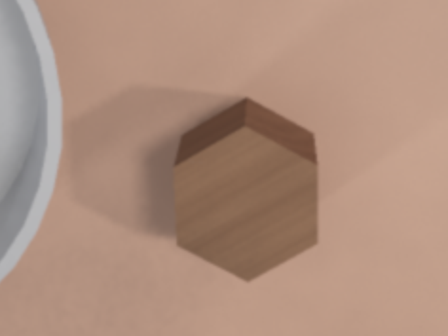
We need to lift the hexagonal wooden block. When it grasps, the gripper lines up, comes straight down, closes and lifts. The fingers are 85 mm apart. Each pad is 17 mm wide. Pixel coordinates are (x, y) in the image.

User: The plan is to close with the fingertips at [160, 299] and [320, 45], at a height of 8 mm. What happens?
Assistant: It's held firmly, and lifts cleanly.
